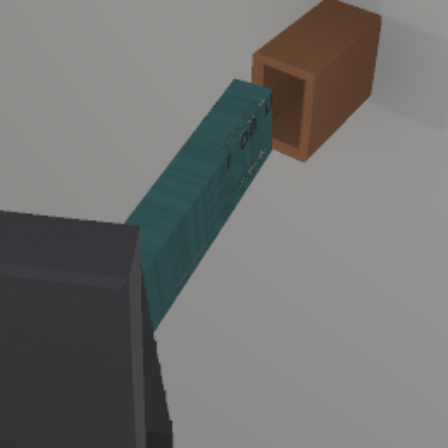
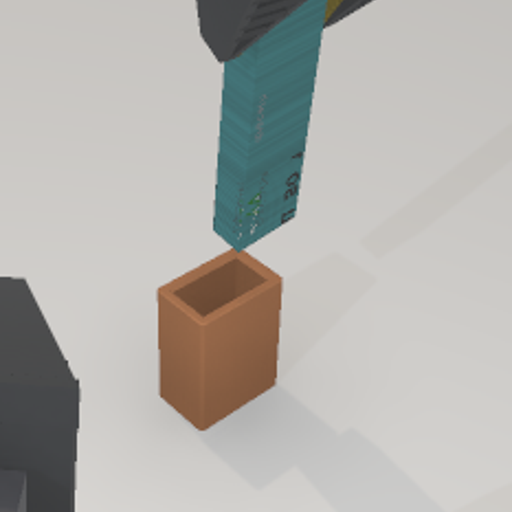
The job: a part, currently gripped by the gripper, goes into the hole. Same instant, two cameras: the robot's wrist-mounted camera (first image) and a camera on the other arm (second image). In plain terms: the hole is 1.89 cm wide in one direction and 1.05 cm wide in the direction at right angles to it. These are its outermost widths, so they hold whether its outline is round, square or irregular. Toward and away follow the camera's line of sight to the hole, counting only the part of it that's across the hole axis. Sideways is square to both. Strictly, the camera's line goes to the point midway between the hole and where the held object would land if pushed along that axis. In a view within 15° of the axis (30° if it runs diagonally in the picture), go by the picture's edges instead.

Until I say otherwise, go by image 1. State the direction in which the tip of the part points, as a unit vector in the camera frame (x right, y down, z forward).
[0.40, -0.54, 0.74]

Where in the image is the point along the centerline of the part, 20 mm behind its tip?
(211, 175)

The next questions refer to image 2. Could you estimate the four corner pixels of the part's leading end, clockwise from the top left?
(218, 233), (268, 202), (288, 219), (238, 250)

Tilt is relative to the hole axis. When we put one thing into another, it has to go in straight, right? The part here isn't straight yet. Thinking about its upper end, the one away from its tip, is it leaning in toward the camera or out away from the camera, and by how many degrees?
In toward the camera, 10 degrees.

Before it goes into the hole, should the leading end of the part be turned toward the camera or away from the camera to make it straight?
toward

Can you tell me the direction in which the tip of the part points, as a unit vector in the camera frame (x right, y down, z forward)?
[-0.05, 0.67, 0.74]

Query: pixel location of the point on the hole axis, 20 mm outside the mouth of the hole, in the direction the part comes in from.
(222, 210)

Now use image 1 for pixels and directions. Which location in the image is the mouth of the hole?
(279, 109)

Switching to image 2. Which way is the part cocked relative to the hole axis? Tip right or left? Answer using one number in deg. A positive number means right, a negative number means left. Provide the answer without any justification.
-2

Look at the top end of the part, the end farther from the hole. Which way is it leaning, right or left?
Right

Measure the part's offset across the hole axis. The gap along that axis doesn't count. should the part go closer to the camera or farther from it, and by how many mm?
closer to the camera, 3.8 mm

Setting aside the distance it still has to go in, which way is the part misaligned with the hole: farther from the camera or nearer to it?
Farther

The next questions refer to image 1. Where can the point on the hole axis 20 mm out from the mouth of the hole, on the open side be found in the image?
(227, 154)

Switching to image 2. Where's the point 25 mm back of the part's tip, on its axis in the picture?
(263, 142)

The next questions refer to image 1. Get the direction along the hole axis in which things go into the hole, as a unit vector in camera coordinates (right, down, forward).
[0.53, -0.42, 0.74]

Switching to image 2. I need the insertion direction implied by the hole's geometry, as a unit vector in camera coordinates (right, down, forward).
[-0.01, 0.80, 0.61]

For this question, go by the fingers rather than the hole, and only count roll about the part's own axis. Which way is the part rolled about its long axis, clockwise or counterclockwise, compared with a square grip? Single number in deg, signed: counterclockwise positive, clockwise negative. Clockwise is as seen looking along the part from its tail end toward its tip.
1

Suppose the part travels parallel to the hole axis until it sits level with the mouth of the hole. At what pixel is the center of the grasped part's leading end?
(251, 273)

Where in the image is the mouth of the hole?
(220, 283)

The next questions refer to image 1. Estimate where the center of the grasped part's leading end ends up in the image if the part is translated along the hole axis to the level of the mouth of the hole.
(288, 84)

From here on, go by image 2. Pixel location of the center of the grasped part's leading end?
(253, 226)

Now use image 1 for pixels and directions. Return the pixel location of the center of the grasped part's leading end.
(255, 112)

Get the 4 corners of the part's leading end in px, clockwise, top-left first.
(241, 80), (270, 88), (269, 143), (242, 135)
